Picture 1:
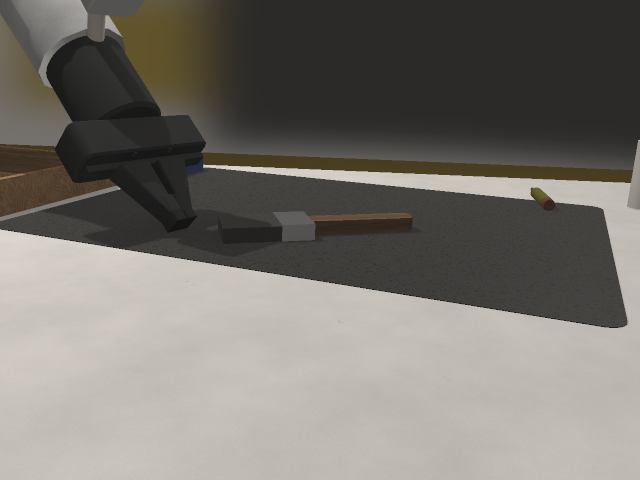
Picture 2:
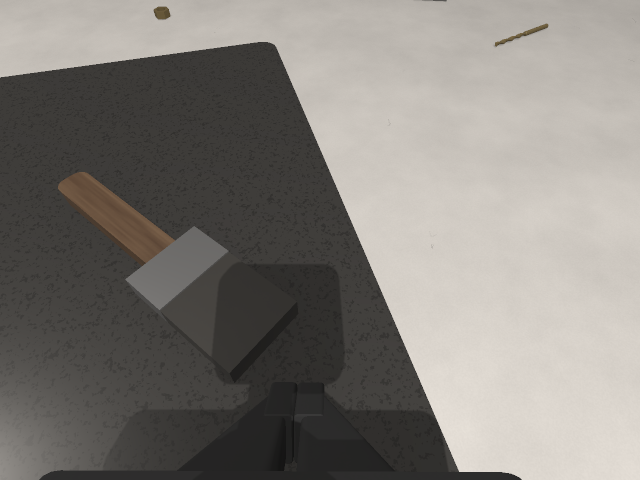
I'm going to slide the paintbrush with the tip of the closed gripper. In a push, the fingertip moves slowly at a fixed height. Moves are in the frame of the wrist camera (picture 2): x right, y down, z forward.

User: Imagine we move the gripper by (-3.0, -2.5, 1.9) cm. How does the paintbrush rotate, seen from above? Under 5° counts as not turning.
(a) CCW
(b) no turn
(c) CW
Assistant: b
